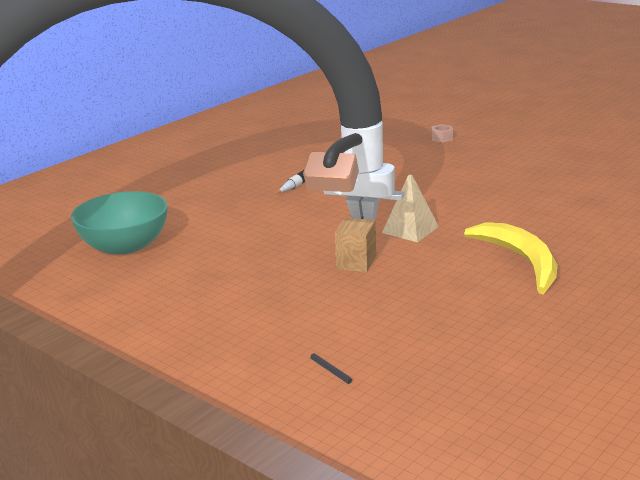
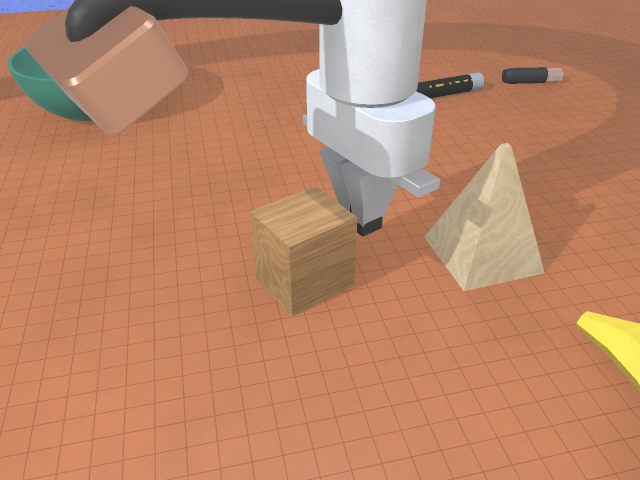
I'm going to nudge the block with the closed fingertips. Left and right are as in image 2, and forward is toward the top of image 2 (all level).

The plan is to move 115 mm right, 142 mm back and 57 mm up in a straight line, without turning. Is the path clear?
Yes
